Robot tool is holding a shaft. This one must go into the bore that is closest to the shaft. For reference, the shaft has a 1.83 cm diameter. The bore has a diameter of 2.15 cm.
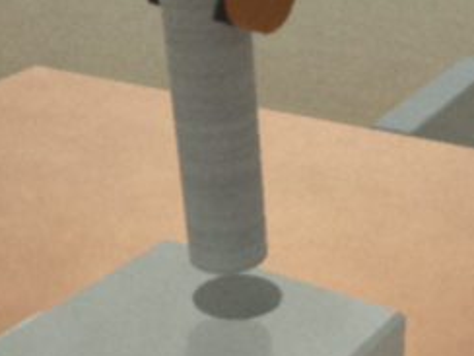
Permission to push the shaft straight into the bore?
No. Swing the shaft's back end 3° right and 3° to the far side, pivoting on its lower end. Move the shaft 1.8 mm right and 1.7 mm to the far side. Then guide it straight in.
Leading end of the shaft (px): [228, 253]
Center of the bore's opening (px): [237, 296]
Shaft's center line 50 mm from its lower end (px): [209, 47]
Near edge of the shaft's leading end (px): [229, 274]
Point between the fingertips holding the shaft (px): [207, 19]
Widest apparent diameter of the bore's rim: 90 px
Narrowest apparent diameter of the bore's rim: 46 px
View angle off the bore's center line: 60°
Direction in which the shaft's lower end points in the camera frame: [0.06, 0.88, 0.47]
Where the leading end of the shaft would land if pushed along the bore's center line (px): [230, 300]
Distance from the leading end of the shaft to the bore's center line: 2.5 mm
